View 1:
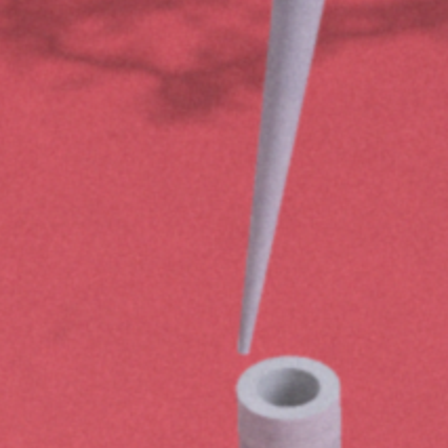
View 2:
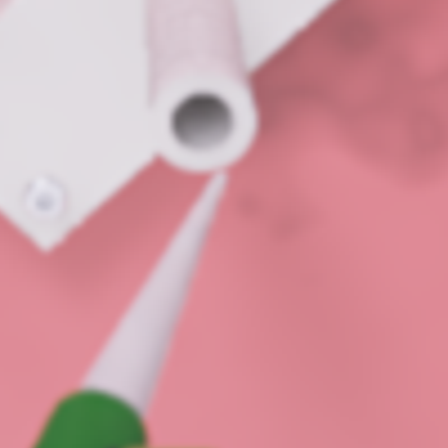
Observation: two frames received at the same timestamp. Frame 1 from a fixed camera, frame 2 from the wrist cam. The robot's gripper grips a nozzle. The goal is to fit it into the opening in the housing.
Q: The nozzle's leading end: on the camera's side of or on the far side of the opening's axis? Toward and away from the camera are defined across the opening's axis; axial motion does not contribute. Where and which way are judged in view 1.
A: Far side
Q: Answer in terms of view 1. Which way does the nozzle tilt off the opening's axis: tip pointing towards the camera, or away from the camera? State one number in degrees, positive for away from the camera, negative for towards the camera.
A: -10
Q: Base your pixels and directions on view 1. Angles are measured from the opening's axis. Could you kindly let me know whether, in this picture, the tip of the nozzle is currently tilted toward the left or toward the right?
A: The tip is tilted toward the left.
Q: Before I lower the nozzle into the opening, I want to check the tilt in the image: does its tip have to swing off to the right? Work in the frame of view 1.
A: Yes
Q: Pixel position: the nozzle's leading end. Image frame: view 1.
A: (242, 351)
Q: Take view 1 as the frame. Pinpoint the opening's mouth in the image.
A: (288, 387)
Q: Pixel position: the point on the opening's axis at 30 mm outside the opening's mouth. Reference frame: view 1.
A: (282, 120)
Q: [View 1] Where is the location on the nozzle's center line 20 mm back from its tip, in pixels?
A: (273, 160)
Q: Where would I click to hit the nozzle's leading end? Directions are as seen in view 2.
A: (221, 177)
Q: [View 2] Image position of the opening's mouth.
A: (202, 122)
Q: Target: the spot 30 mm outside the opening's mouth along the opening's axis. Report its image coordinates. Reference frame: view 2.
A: (217, 267)
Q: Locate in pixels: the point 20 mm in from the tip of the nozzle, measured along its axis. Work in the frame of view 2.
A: (176, 270)
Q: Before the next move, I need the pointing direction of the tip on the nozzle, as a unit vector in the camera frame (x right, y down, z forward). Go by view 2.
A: [0.27, -0.41, 0.87]
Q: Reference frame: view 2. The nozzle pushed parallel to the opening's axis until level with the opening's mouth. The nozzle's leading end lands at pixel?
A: (219, 163)
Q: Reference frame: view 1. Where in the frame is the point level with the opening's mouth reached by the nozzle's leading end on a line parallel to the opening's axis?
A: (243, 378)
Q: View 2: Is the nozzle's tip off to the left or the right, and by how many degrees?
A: The right, 13°
